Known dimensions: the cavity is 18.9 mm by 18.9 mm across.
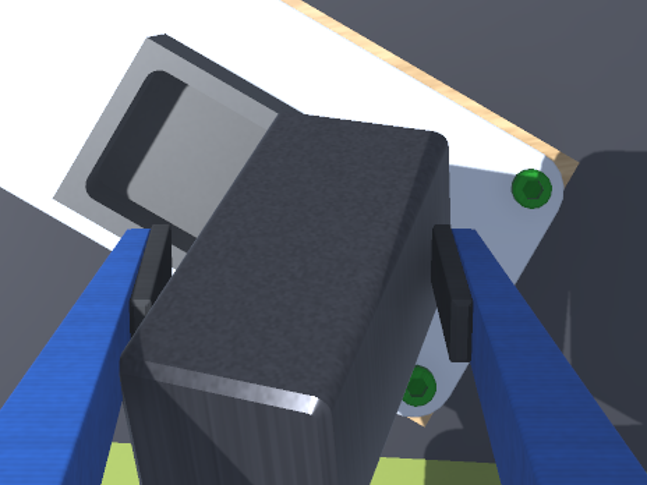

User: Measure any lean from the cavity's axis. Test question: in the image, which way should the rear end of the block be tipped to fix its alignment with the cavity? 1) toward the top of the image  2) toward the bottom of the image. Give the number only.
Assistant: 1

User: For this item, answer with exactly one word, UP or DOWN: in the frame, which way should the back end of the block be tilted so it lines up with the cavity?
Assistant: UP

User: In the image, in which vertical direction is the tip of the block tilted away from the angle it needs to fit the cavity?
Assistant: Up

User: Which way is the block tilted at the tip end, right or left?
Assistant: Right

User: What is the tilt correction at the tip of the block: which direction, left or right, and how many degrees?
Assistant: Left, 21°

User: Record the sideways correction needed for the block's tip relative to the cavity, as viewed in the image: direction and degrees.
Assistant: Left, 21°

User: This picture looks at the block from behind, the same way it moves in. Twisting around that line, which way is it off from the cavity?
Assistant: Counterclockwise.

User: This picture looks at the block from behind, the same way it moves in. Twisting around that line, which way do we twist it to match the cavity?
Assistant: Clockwise.

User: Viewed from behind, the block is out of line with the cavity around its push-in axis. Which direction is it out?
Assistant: Counterclockwise

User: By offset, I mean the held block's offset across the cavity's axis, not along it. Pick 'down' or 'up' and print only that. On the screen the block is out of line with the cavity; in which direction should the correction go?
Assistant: down

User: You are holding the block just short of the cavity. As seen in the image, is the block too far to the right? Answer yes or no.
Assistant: Yes

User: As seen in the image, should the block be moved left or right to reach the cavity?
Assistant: Left
